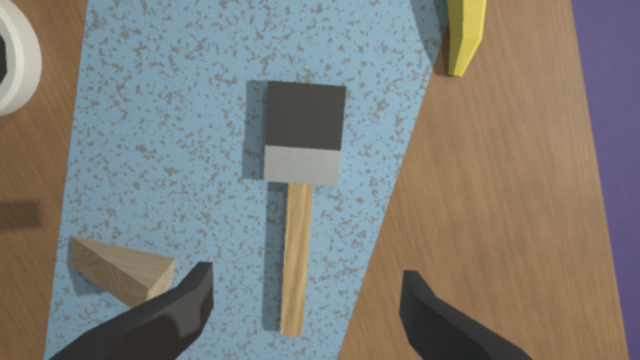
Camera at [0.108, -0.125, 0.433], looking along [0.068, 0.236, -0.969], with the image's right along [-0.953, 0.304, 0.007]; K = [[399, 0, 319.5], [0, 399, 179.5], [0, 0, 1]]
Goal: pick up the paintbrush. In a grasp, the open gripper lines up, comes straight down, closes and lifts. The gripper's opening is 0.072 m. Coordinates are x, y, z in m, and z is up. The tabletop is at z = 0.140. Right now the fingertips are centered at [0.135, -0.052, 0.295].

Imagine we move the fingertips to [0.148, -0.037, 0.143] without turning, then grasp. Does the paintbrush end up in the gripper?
Yes.

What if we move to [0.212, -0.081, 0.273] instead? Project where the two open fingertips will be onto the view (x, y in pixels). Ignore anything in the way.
[34, 250] and [202, 257]

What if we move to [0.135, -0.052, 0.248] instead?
[237, 237] and [381, 243]

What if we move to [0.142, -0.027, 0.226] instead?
[249, 264] and [375, 269]

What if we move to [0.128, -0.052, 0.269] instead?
[244, 250] and [405, 256]

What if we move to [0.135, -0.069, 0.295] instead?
[196, 244] and [389, 253]
